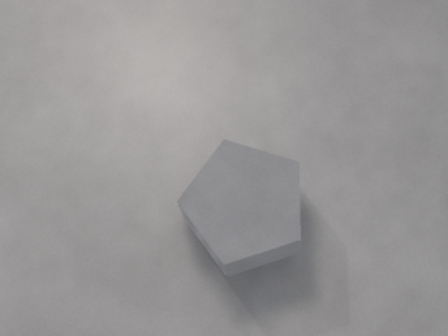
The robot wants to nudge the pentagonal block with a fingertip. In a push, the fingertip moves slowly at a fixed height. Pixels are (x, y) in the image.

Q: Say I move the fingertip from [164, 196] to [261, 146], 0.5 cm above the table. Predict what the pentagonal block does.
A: It slides, and turns clockwise by about 20° (seen from above).

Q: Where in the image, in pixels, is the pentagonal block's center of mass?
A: [245, 209]

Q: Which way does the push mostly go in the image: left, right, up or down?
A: right
